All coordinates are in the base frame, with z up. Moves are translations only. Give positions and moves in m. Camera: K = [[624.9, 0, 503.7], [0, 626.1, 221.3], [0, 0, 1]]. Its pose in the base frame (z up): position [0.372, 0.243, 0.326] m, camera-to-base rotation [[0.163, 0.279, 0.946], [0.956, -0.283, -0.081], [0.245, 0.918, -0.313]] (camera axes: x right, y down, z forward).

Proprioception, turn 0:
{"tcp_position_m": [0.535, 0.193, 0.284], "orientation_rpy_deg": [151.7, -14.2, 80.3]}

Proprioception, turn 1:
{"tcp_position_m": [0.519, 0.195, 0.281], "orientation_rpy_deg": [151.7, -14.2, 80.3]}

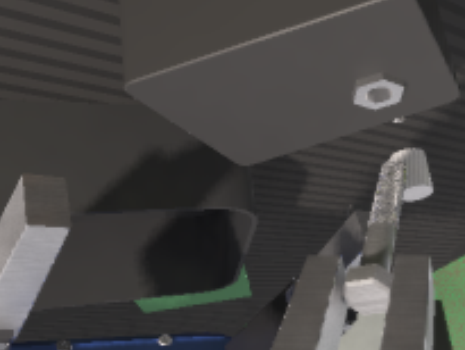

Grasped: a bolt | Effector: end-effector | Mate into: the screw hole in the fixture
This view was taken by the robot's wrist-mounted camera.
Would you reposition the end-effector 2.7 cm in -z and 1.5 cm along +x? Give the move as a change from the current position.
[0.015, 0.000, -0.027]
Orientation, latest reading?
[151.7, -14.2, 80.3]
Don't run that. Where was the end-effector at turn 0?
[0.535, 0.193, 0.284]
